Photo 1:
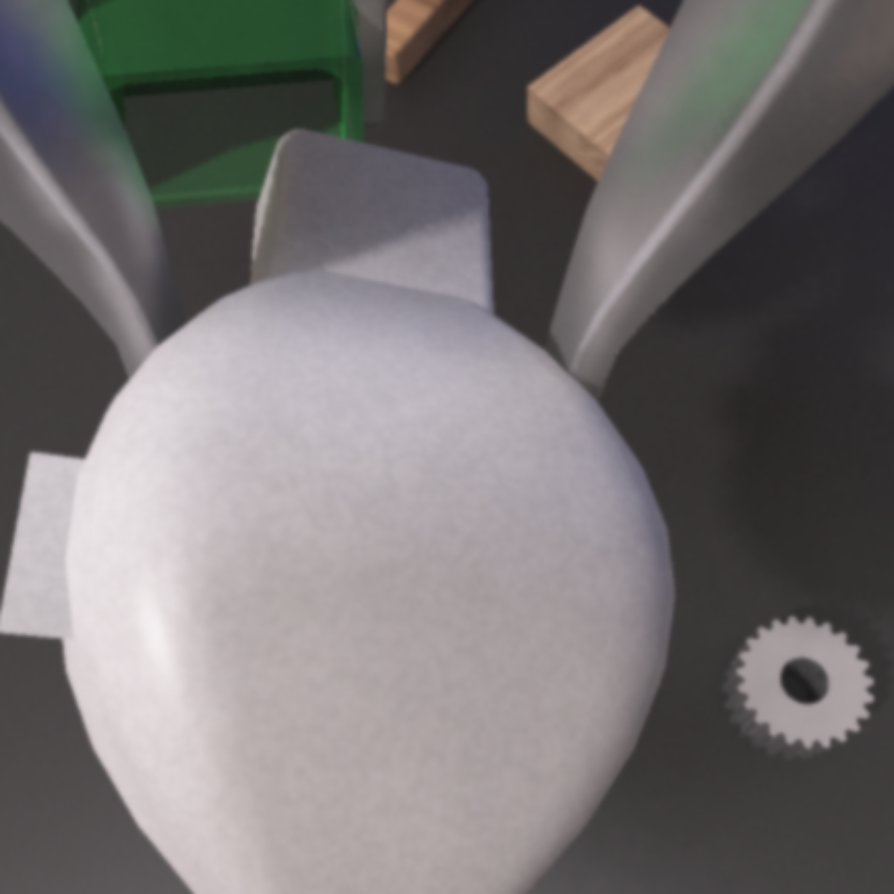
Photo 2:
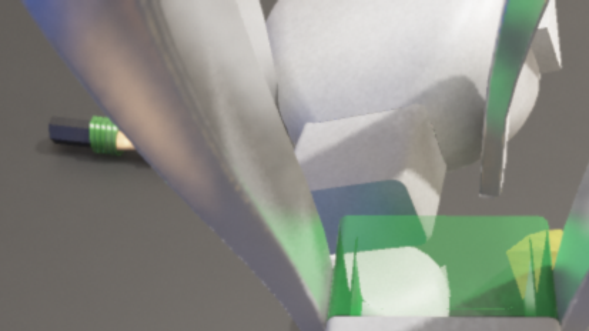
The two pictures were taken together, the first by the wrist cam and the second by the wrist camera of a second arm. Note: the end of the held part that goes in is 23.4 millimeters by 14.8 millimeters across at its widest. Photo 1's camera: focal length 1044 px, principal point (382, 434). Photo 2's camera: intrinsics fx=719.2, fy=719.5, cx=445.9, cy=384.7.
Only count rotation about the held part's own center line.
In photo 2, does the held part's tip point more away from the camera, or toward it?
Toward
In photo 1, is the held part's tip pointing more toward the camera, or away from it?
Away
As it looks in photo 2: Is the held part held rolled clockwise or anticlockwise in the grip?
Anticlockwise
